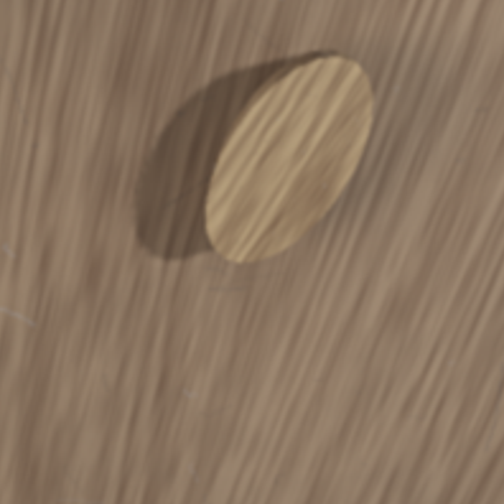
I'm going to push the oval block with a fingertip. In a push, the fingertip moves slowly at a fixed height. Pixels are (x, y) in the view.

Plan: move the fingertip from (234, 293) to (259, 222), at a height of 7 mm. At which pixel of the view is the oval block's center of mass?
(285, 155)

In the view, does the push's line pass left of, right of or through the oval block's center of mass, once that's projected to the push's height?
Through it

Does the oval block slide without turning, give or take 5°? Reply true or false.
true
